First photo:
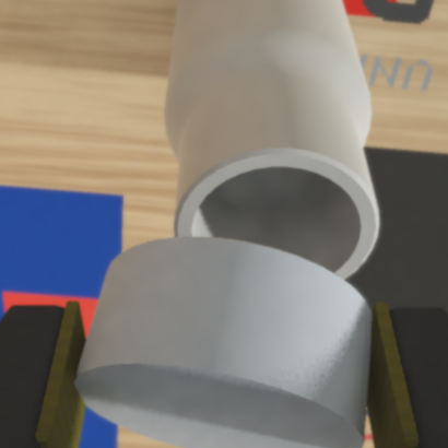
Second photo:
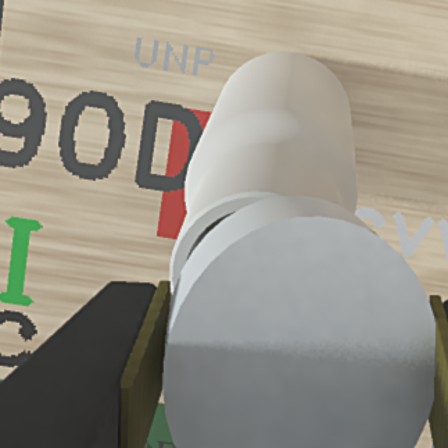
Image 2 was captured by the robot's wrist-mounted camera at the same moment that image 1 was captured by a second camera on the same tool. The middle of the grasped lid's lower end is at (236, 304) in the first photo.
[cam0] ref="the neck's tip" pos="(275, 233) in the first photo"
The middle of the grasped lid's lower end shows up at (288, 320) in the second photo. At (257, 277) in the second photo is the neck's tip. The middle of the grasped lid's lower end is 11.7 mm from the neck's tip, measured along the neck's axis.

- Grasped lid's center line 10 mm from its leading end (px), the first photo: (222, 379)
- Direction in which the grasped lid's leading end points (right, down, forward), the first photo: [0.20, -0.82, 0.54]
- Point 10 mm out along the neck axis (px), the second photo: (250, 319)
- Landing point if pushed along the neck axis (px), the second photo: (292, 271)
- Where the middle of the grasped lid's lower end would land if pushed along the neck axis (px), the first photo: (235, 241)

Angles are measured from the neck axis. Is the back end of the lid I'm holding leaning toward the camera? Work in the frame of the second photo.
Yes.

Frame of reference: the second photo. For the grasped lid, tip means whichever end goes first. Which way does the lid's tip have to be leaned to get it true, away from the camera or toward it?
Toward

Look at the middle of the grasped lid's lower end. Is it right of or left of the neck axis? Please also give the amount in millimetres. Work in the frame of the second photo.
5.4 mm right

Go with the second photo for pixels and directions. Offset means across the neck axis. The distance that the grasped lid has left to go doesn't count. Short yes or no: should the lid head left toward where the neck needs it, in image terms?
Yes

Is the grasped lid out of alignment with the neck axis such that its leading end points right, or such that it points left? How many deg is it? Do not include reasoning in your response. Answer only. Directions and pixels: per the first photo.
11 deg right

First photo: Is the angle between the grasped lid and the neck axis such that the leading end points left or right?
Right

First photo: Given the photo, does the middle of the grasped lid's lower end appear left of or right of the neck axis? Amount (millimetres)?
5.6 mm left

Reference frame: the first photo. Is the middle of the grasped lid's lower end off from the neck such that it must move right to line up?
Yes
